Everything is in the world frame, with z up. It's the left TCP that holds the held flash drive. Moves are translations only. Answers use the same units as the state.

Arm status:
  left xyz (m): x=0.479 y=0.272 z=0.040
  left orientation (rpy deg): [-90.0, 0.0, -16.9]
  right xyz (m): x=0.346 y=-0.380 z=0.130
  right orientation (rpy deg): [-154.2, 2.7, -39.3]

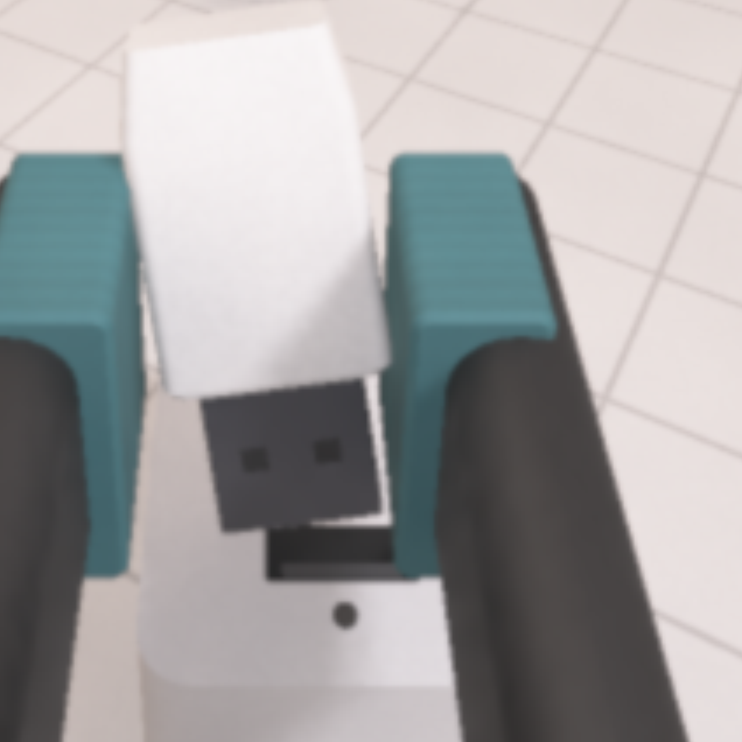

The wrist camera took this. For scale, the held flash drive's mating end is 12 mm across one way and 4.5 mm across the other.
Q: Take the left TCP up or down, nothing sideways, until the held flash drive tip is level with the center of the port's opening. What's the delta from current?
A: x=0.000 y=0.000 z=-0.011
